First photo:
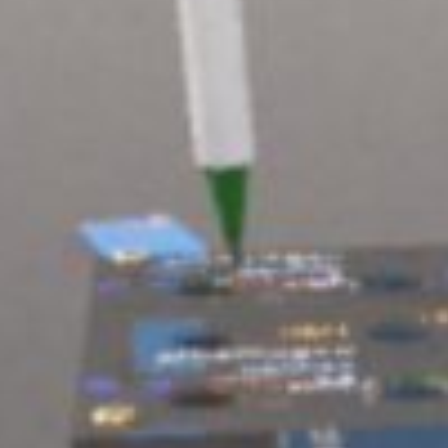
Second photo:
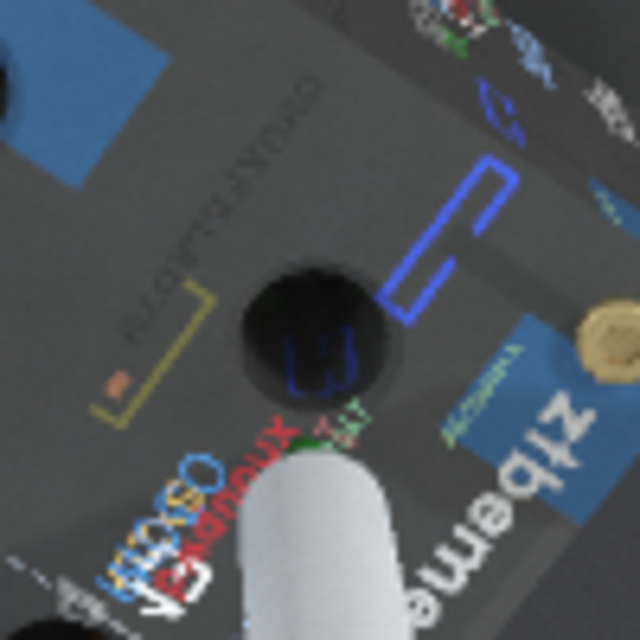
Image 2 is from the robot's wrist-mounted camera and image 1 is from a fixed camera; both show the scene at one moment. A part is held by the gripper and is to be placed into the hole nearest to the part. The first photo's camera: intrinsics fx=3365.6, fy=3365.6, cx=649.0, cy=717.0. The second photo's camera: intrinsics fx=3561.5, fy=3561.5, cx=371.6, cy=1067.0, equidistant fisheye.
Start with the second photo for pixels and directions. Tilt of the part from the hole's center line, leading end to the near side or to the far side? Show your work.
Leading end at (302, 439)
30 mm back along its center line: (324, 604)
If it were straight, that would be at (317, 634)
The difference has a component of 28.6 px to the near side
At about 17.96 px/mm, that's 28.6 / 17.96 = 1.6 mm
Its back end leans asin(1.6 / 30) = 3° that way, so its leading end points to the far side
=> Far side
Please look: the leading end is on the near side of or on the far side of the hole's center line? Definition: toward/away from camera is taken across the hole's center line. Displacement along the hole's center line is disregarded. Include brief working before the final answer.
The second photo: leading end at (302, 439), hole at (313, 346)
The first photo: leading end at (237, 269), hole at (205, 286)
Let g be the gap along the axis, d the offset away from the second photo's camera, and s the offset to the right in the second photo
s ≈ -1.1 mm
In the second photo it looks 5.4 mm out along the axis: 0.31 g + 0.95 d + 0.01 s = 5.4
In the first photo it looks 2.4 mm out along the axis: 0.97 g + 0.16 d + 0.2 s = 2.4
Solving: g = 1.9 mm, d = 5.1 mm
=> Far side
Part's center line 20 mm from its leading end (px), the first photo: (222, 133)
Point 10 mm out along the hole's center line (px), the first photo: (201, 218)
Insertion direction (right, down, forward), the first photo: [0.00, 0.92, 0.38]
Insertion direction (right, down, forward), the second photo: [-0.04, -0.49, 0.87]
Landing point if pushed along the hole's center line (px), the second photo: (301, 428)
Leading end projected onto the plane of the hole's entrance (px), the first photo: (237, 281)
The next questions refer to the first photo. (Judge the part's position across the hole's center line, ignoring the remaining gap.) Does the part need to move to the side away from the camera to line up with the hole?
No
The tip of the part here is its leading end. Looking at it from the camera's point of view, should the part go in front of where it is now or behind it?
front
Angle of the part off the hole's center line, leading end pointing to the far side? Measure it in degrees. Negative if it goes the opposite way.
1
